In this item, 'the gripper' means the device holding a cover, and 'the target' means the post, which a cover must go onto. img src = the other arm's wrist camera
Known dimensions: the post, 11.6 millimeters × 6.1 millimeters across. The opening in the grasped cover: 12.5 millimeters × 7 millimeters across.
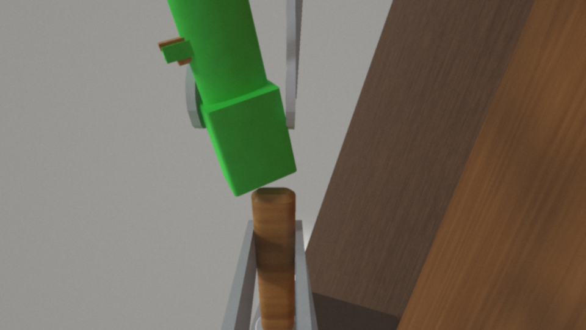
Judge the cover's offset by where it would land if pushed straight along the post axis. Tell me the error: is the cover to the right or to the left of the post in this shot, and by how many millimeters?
To the left, 3.2 millimeters

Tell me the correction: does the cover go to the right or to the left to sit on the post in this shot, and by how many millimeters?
To the right, 3.2 millimeters

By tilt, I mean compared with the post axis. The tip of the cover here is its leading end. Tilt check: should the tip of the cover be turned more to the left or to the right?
left

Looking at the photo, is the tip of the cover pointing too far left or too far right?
It's pointing too far right.

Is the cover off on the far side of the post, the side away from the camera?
Yes

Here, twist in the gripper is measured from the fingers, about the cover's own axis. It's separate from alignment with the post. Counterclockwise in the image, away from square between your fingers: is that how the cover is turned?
Yes

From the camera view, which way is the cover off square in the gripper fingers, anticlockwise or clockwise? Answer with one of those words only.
anticlockwise

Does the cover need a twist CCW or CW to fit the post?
It needs a 25° twist CW.
